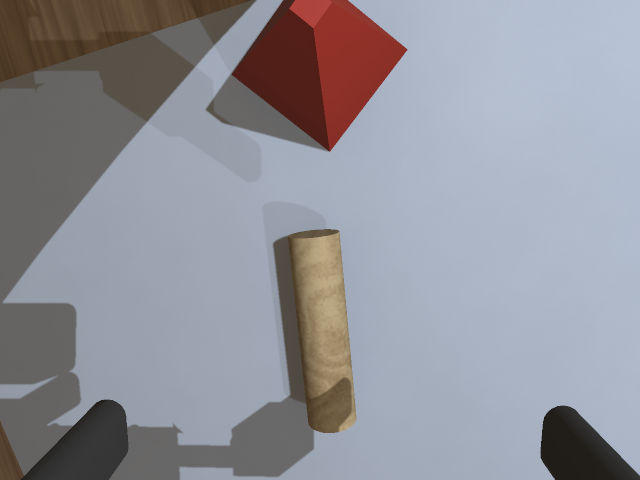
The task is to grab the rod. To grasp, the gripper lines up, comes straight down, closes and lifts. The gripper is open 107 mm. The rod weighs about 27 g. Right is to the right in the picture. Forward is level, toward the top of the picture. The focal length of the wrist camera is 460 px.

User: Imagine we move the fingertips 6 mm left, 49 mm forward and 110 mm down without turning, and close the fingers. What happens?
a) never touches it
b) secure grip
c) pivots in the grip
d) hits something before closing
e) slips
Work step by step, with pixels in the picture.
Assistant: Open fingertips: (208, 204) and (432, 204)
Their height above the table: 7 mm
Way in: clear.
Between the pads: nothing. They close 3 mm to the side of it.
Answer: a
